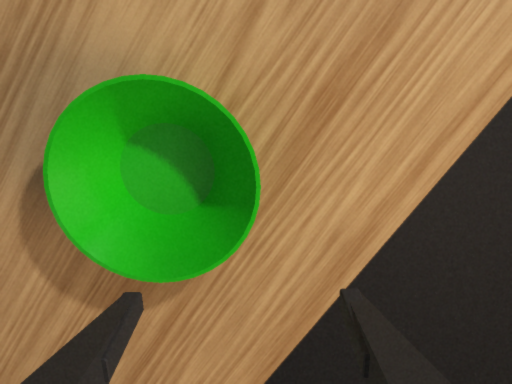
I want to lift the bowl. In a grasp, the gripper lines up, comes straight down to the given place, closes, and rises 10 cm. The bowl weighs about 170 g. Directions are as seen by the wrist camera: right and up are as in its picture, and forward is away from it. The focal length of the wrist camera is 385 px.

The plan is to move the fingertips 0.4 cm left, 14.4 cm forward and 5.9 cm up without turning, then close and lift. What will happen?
It swings in the fingers, since they grip too far from its center of mass.

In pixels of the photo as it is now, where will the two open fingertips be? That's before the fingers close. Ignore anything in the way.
(189, 180) and (296, 178)

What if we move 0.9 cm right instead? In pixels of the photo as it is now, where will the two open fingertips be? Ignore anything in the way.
(162, 301) and (358, 298)

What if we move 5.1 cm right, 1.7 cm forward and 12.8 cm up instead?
(257, 32) and (435, 27)
